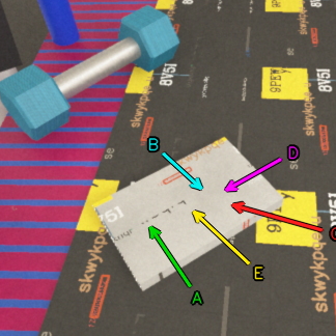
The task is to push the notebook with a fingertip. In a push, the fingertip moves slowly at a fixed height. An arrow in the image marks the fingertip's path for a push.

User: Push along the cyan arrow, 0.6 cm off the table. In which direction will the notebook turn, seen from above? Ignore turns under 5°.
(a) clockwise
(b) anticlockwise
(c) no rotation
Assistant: a
